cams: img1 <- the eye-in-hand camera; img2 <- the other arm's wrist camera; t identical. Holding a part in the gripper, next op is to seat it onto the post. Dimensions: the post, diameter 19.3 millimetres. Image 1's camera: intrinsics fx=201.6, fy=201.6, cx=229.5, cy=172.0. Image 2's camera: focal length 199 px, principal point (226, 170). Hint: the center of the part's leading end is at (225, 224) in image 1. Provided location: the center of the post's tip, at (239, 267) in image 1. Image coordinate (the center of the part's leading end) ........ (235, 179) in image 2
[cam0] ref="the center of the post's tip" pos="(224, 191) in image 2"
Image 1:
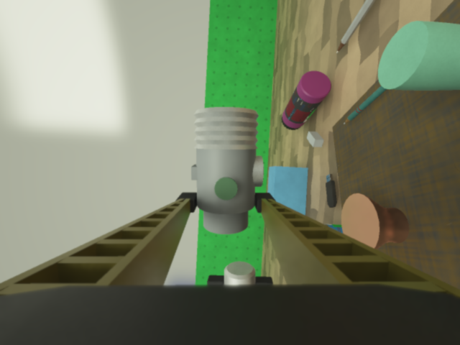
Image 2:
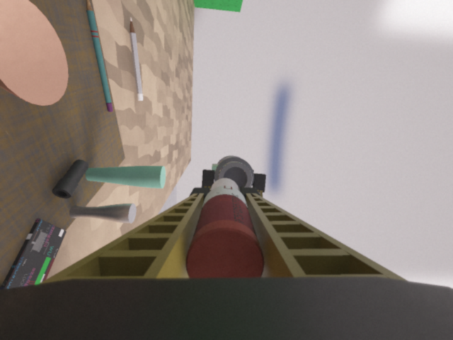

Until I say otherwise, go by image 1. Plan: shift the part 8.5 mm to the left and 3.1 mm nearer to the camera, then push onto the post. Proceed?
Not yet. That move goes the wrong way. Tilt the part's tail end 5.3° further from the camera, pivoting on its leading end. Move the part 8.5 mm to the right and 3.1 mm nearer to the camera. Then slide it straight on.
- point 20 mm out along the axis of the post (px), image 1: (239, 236)
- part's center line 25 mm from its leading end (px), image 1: (226, 185)
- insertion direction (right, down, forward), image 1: [0.01, 1.00, 0.06]
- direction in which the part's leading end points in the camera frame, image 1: [-0.01, 0.99, 0.15]
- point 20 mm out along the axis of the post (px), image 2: (224, 184)
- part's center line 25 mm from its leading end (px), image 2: (233, 175)
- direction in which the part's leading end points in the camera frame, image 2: [0.03, 0.08, -1.00]
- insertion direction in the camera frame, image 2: [0.01, 0.18, -0.98]
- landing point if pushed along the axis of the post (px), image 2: (237, 187)
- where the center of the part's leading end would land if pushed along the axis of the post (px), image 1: (226, 265)

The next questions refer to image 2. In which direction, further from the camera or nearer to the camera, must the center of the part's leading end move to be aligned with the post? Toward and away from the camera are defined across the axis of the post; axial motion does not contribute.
further

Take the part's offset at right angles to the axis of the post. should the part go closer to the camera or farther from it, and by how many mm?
farther from the camera, 1.7 mm
